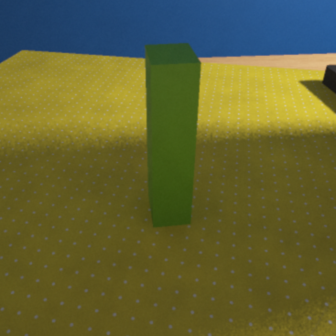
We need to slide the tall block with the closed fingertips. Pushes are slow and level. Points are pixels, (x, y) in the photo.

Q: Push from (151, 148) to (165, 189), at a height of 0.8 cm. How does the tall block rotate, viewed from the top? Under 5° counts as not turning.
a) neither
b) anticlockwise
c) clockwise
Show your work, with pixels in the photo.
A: In the photo, it goes mostly down.
The center of mass is at (169, 141). Projected to the push's height, it's at (168, 198).
The push's line passes through the center of mass.
Pushing down, through the center of mass, slides it with almost no turn.
Answer: a
